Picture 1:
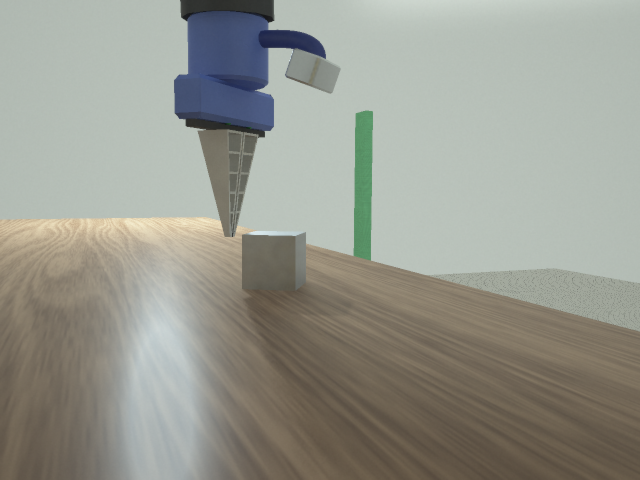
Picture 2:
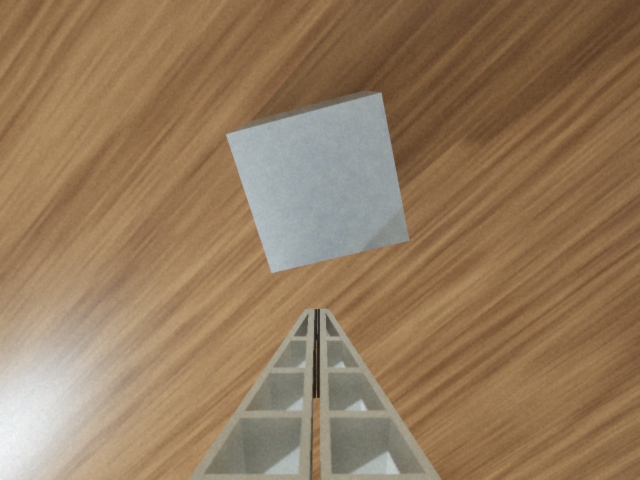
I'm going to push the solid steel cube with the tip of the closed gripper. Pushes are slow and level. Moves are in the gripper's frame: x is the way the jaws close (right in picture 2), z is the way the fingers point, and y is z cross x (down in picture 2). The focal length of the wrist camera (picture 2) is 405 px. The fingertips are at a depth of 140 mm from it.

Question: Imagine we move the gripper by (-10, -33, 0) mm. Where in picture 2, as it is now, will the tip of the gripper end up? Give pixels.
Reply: (284, 226)

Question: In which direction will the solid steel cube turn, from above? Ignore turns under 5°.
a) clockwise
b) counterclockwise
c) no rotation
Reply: a

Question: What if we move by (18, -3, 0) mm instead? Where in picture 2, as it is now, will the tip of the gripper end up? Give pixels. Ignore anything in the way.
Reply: (368, 308)
